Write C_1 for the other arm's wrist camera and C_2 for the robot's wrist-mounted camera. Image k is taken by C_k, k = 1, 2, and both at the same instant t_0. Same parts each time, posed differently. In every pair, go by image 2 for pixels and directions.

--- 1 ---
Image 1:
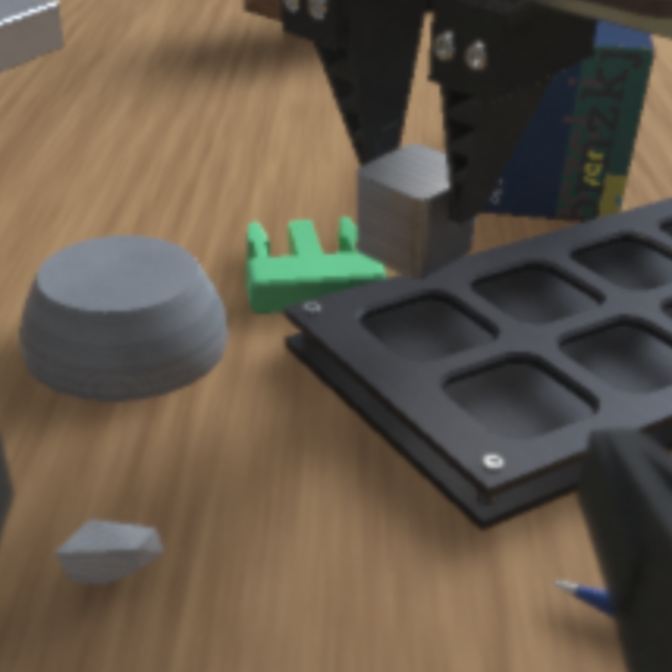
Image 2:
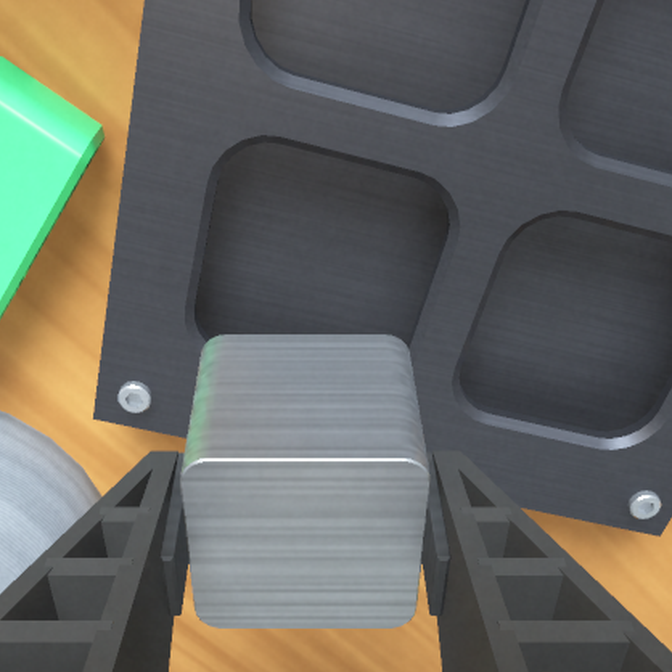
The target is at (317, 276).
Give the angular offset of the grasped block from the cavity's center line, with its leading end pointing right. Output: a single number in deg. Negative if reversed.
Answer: -1
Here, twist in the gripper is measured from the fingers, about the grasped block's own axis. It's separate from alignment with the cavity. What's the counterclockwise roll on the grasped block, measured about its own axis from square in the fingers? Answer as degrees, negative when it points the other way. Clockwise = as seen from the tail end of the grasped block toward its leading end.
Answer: 0
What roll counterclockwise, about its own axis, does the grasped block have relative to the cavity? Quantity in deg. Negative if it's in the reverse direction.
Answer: 14
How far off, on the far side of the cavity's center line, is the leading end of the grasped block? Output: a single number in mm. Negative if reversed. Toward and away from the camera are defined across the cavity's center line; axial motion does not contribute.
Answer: 7
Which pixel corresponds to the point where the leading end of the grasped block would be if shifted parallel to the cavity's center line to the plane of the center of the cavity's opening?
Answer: (308, 325)

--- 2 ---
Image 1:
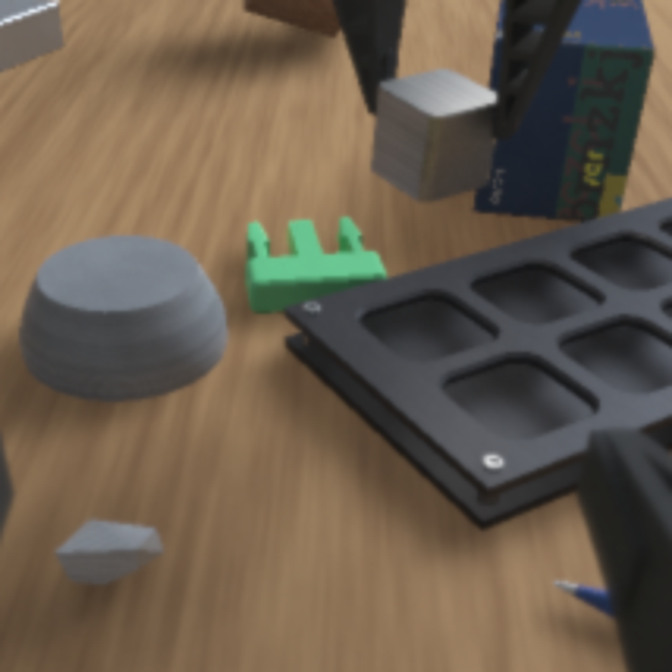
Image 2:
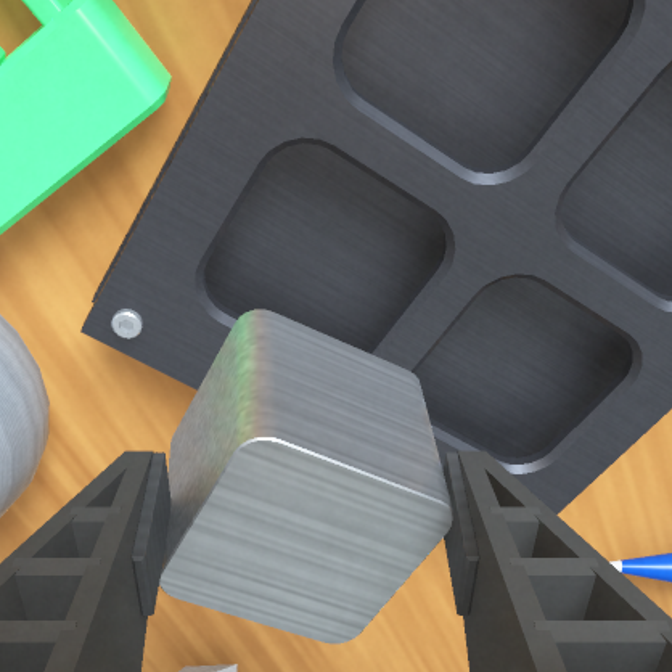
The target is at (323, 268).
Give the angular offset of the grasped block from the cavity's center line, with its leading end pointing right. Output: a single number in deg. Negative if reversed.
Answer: -3
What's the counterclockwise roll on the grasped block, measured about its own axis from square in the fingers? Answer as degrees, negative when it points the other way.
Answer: -28
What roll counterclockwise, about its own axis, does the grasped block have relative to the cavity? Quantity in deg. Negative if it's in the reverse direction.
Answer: 4
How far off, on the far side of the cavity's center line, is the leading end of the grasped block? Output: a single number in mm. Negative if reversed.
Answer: -2
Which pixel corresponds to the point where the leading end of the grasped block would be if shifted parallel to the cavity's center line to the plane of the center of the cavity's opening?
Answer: (296, 258)

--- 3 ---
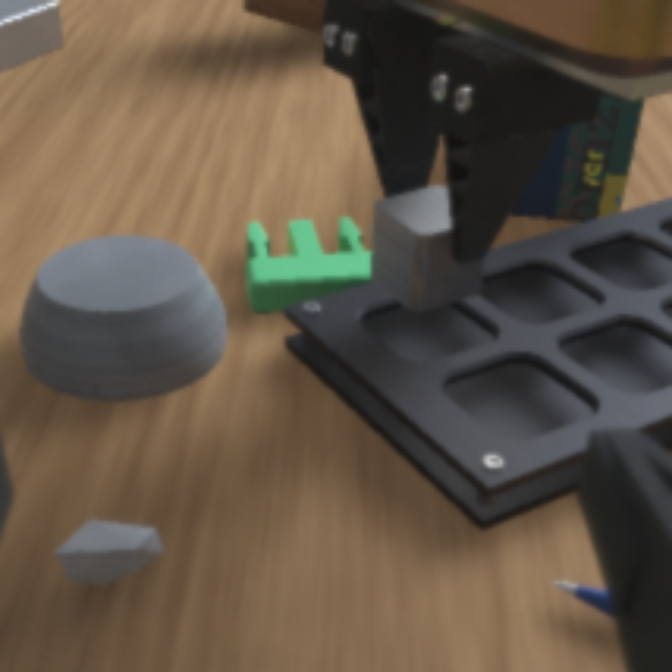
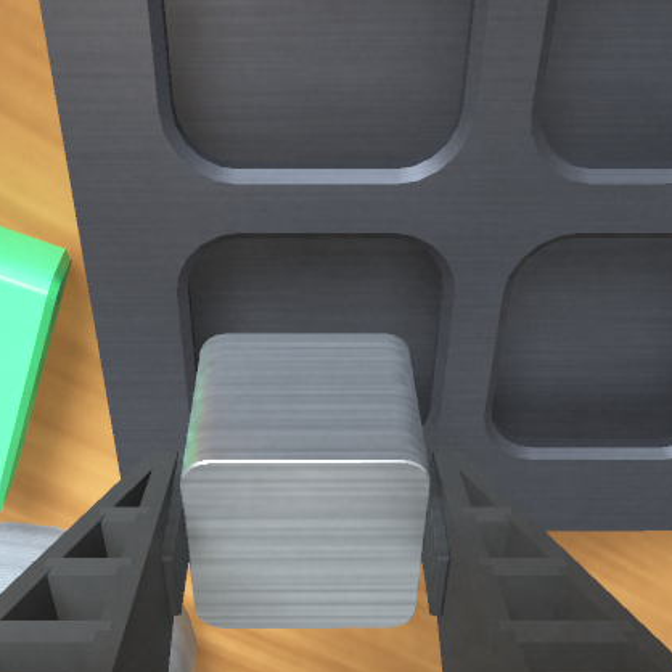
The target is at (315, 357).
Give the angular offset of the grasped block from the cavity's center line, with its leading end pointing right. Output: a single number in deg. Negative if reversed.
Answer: 0
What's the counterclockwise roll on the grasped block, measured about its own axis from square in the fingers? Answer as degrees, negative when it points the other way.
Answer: 0
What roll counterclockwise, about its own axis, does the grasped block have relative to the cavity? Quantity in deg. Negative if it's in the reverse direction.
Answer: 0
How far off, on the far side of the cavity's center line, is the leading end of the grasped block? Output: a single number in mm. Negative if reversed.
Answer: 1
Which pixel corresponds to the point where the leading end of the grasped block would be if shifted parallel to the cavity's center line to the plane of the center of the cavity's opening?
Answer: (304, 364)

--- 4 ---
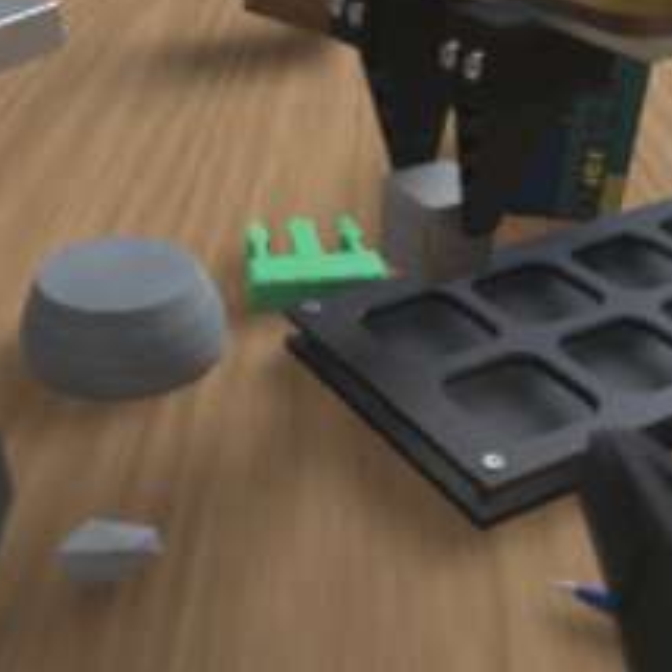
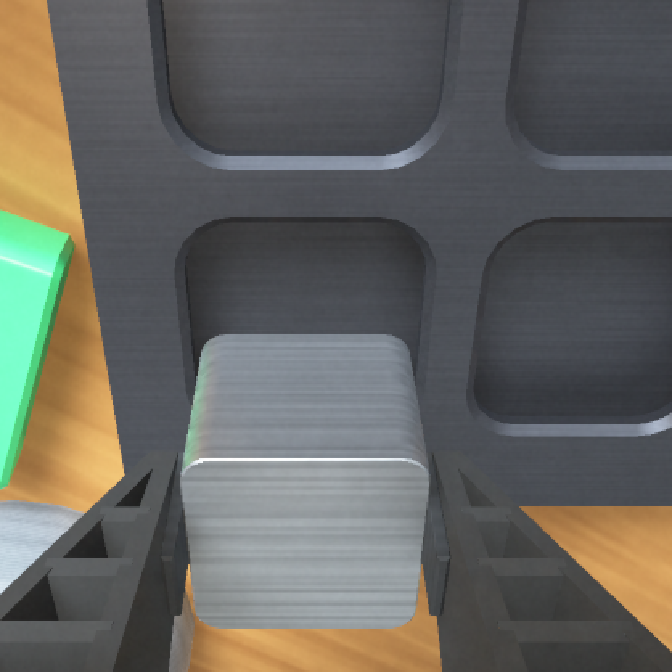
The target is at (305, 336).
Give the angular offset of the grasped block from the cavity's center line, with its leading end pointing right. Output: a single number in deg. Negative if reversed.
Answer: 0
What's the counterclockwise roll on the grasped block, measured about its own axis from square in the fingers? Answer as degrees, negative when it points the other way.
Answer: 0
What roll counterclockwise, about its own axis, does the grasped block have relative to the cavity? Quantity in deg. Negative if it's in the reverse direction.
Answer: 0
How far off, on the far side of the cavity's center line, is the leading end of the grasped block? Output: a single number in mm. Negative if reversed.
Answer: 0
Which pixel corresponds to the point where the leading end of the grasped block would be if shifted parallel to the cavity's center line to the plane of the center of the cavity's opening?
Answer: (305, 336)

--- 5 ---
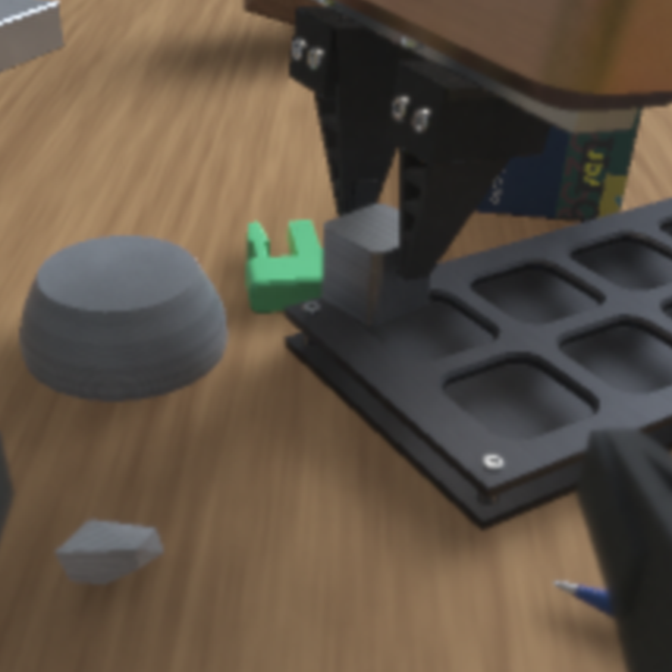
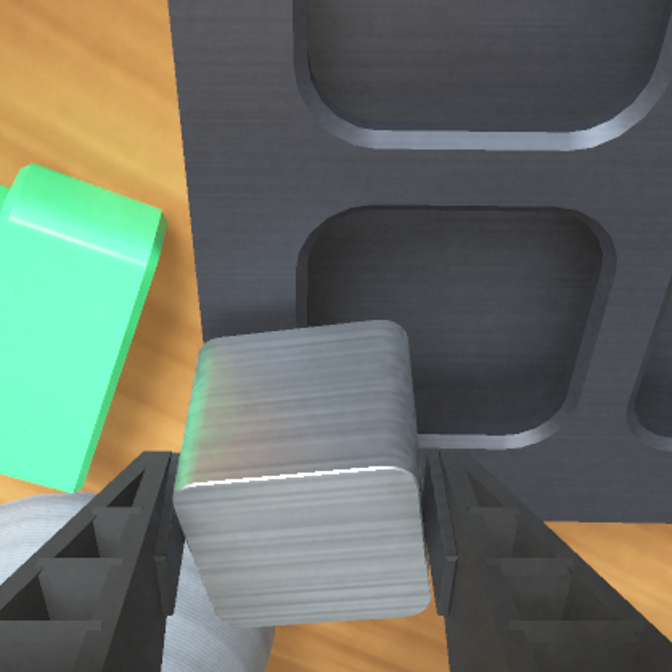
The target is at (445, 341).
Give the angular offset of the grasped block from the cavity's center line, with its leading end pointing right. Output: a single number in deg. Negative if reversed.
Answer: 0
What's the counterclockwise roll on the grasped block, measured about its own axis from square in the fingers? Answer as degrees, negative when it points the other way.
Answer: 9
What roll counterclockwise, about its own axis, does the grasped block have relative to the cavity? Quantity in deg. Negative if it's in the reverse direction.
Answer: 9
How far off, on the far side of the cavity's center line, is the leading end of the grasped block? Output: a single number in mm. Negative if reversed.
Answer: 6
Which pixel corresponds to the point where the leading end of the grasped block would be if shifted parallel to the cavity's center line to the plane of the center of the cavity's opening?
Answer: (314, 392)
